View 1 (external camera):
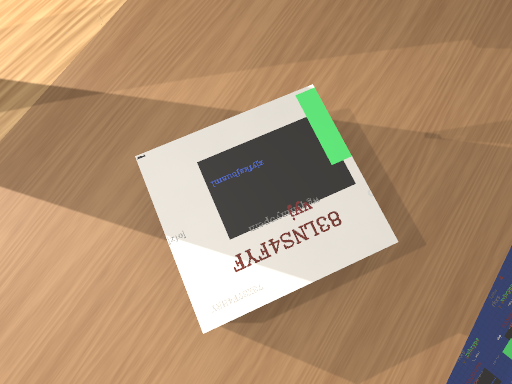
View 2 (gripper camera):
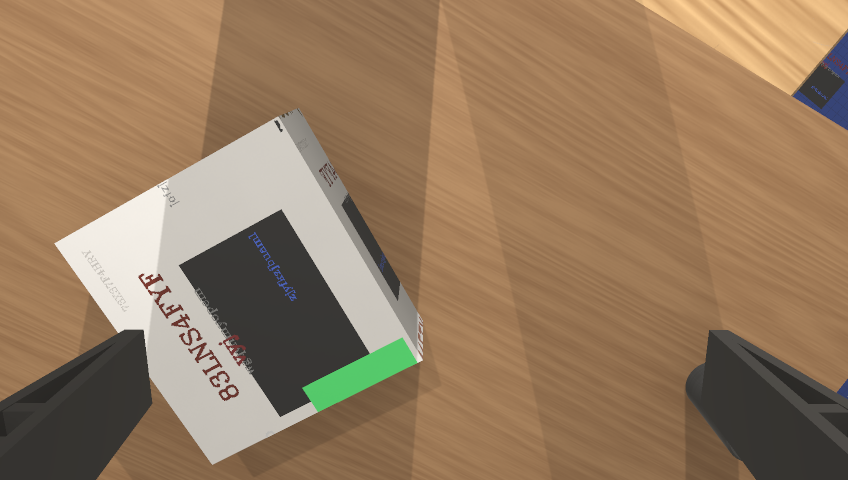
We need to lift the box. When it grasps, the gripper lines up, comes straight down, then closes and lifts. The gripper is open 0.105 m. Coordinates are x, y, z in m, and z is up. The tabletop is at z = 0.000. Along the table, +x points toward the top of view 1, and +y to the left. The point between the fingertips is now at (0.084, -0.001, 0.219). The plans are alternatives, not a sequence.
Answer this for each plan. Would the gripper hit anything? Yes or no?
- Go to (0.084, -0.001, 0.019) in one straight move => Yes
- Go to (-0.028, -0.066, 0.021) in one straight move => Yes
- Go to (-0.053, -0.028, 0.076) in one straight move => No
